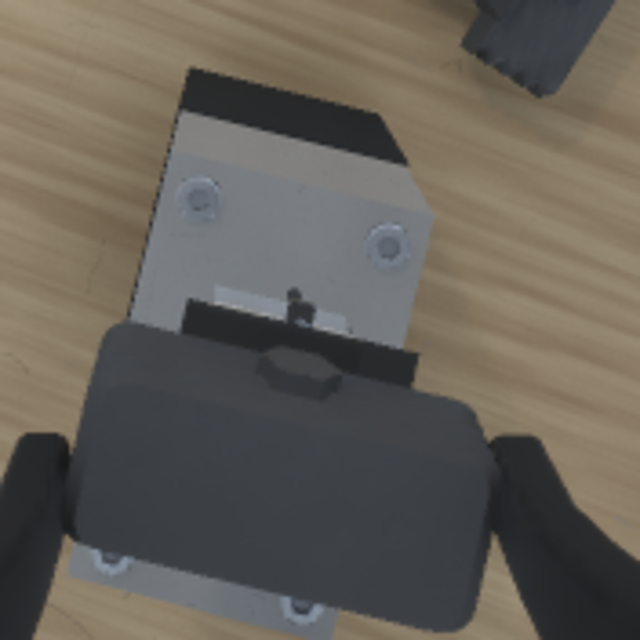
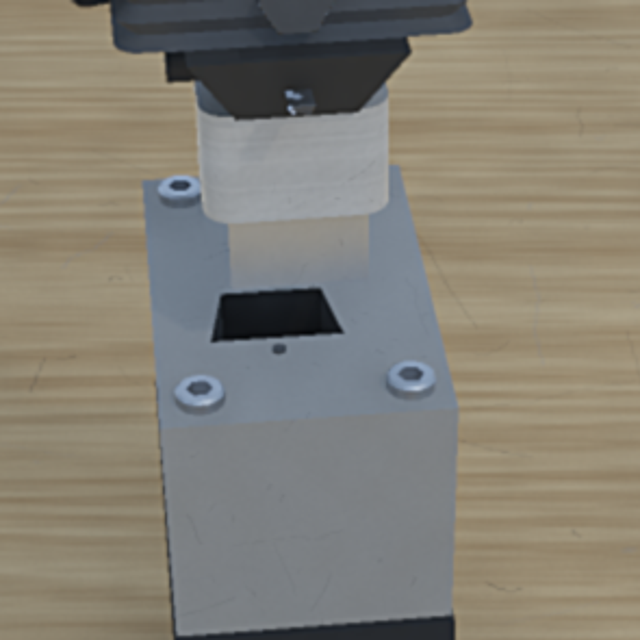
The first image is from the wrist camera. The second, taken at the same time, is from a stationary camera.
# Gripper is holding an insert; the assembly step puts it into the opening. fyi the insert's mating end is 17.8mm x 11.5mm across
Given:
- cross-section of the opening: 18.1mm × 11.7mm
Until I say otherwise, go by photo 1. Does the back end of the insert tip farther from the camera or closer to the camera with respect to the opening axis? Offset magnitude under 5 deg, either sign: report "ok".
ok
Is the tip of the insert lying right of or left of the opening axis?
Left
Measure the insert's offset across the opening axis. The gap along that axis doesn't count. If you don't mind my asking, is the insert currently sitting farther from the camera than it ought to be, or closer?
closer
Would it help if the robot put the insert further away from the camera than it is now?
Yes
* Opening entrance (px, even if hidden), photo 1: (279, 354)
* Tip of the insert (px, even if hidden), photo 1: (269, 340)
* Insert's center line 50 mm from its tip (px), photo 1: (280, 496)
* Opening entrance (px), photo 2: (274, 313)
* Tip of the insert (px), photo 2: (295, 263)
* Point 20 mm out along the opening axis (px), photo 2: (269, 184)
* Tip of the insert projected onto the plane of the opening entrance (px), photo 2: (297, 332)
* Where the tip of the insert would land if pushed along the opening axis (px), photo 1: (268, 316)
